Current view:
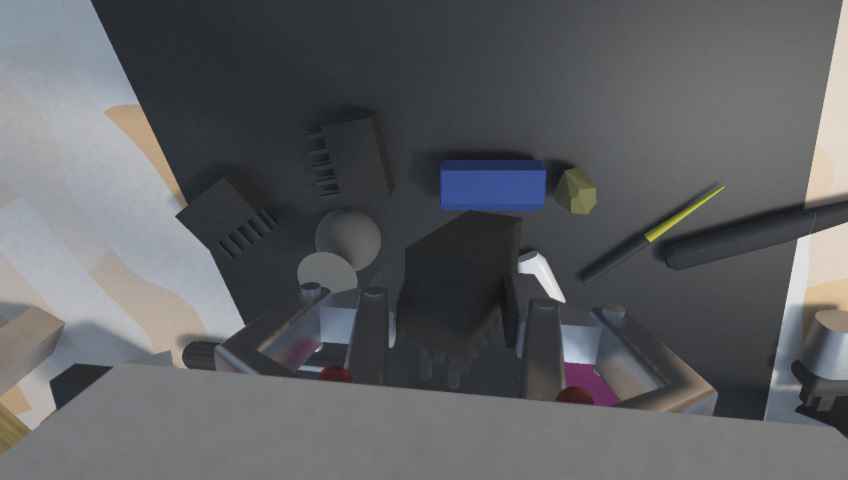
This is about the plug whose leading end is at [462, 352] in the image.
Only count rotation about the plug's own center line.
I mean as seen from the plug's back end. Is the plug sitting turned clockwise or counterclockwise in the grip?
Clockwise
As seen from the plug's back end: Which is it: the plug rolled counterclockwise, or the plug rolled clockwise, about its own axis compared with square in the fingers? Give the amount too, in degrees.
Clockwise, 21°
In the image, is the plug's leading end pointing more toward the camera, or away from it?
Away
